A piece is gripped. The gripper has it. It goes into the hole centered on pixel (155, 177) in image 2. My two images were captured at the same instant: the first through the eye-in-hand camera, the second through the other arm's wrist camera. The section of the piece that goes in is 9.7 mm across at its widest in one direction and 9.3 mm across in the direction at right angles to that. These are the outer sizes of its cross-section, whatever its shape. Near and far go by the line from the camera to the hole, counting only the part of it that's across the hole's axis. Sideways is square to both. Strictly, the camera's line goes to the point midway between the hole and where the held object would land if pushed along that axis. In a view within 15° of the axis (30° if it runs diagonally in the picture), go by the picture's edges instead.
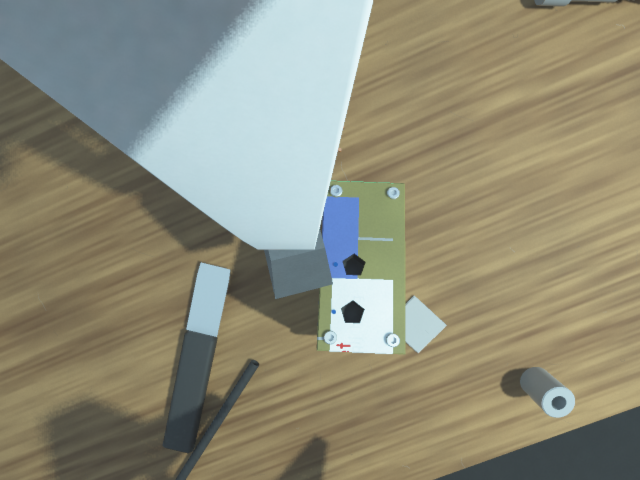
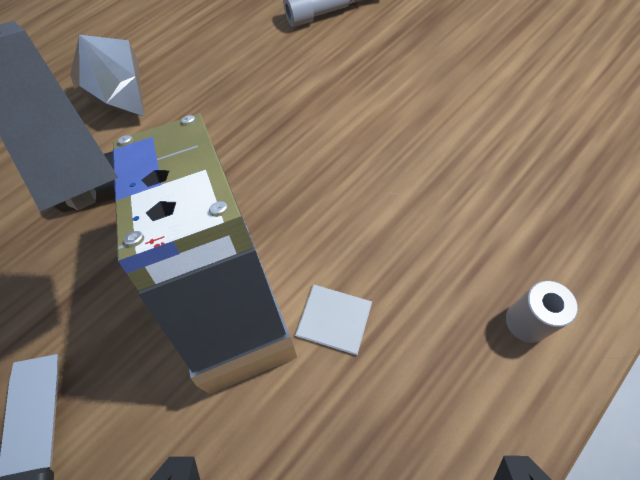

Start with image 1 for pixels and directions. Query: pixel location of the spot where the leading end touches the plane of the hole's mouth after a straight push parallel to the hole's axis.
(297, 264)
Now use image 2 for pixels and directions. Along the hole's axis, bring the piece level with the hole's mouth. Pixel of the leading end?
(84, 202)
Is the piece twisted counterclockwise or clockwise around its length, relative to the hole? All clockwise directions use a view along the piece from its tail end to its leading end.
Counterclockwise
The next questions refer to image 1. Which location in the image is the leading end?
(297, 264)
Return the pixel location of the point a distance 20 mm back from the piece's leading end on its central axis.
(295, 252)
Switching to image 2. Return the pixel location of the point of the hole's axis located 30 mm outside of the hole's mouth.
(114, 96)
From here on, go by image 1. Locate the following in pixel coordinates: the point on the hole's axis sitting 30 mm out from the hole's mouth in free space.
(359, 250)
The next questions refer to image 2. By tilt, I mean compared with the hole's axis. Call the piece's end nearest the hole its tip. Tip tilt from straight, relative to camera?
2° toward the camera.
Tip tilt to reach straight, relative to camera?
2° away from the camera.
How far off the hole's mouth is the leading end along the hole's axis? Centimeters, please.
0.05 cm
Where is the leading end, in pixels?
(83, 201)
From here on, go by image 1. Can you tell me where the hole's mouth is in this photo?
(353, 265)
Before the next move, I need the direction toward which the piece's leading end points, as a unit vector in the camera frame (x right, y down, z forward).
[-0.04, 0.26, 0.97]
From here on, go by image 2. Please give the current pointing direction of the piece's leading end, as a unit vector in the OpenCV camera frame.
[0.13, 0.76, 0.64]
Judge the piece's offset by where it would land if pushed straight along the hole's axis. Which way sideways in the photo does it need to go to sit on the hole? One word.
right
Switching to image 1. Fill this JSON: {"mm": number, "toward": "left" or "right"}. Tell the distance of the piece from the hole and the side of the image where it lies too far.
{"mm": 24.5, "toward": "left"}
